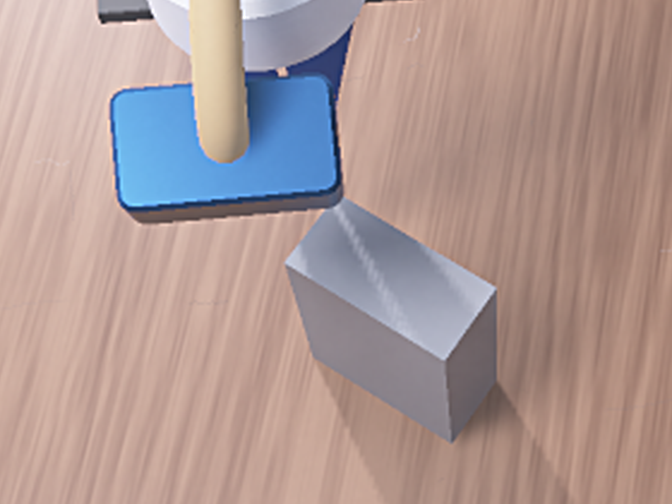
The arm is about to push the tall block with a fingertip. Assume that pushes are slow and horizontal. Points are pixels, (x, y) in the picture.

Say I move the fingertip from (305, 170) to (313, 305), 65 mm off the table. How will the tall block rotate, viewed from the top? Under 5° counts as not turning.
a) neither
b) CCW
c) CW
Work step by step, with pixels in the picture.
In the picture, it goes mostly down.
The center of mass is at (397, 325). Projected to the push's height, it's at (394, 305).
The push's line passes left of the center of mass.
Pushing down, left of the center of mass, turns it counterclockwise.
Answer: b
